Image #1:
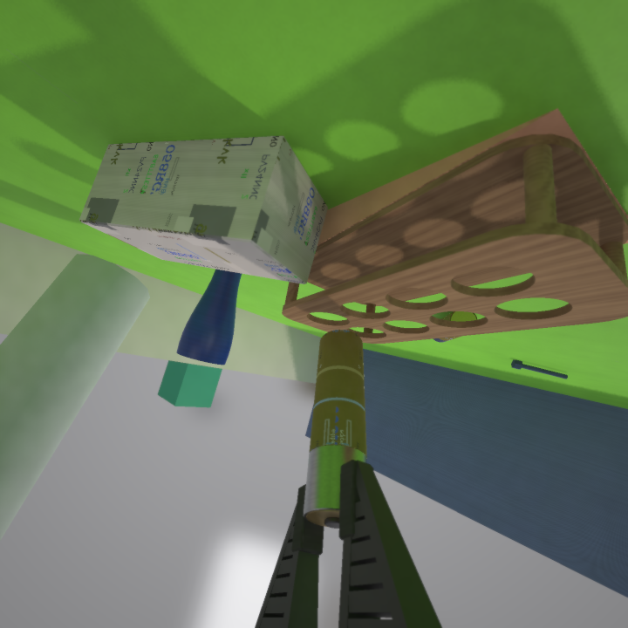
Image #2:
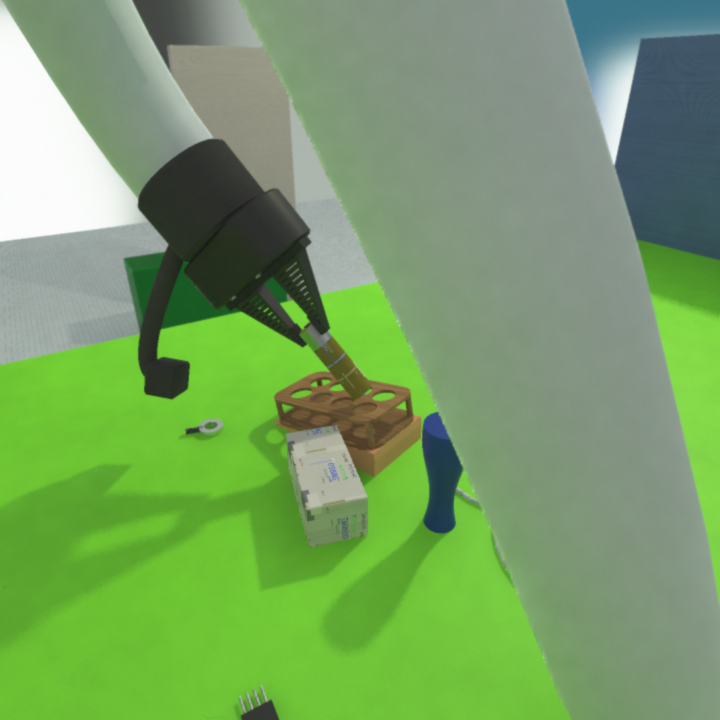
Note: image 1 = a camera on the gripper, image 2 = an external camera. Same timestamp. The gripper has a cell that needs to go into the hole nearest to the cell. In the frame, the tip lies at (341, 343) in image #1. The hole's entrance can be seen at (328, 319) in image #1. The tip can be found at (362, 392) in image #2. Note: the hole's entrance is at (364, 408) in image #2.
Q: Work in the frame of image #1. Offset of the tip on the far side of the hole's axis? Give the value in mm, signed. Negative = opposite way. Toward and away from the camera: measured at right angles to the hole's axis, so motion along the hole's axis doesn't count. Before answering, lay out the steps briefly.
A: Image #1: tip at (341, 343), hole at (328, 319)
Image #2: tip at (362, 392), hole at (364, 408)
Let g be the gap along the axis, d the offset away from image #1's camera, and s the offset to the right in image #1
s ≈ 7.1 mm
In image #1 it looks 9.4 mm out along the axis: 0.96 g + 0.28 d - 0.01 s = 9.4
In image #2 it looks 0.4 mm across the axis (right is positive): 0.99 d + 0.12 s = 0.4
Solving: g = 10.0 mm, d = -0.5 mm
Answer: -0.5

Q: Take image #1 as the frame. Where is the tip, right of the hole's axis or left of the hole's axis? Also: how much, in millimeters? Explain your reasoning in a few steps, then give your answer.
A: Tip at (341, 343), hole at (328, 319)
Gap along the axis ≈ 10.0 mm
Pushed straight in, it lands at (344, 321)
Its miss has a component of 16.3 px right
Scale that way ≈ 2.29 px/mm
Offset = 16.3 / 2.29 = 7.1 mm
Answer: 7.1 mm right

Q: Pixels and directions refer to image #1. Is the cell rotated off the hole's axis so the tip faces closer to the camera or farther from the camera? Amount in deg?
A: 30 deg farther
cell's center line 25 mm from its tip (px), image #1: (339, 394)
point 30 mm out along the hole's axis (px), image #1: (317, 388)
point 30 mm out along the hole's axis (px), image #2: (358, 371)
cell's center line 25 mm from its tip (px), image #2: (342, 367)
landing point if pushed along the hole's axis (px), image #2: (364, 403)

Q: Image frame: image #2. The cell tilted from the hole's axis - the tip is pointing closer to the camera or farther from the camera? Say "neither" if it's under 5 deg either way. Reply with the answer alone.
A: closer

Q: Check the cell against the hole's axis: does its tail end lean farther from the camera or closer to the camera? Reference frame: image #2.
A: farther
